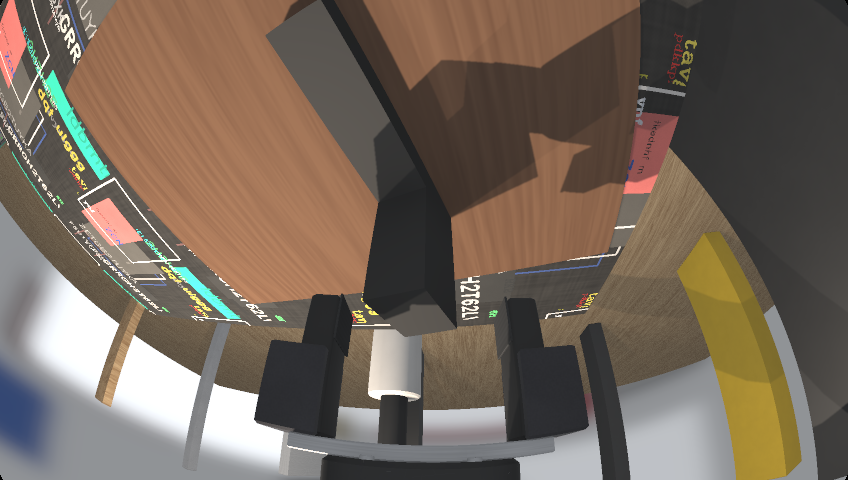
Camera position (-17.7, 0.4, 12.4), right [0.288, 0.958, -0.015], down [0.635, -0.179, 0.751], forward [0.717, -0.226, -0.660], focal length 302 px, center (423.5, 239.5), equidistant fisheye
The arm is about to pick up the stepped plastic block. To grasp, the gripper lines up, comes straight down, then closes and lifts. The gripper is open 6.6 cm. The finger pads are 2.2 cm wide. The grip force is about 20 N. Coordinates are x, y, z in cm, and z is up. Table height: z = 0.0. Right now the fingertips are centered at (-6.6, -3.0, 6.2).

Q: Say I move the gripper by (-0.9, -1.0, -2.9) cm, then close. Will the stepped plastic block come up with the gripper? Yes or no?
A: Yes
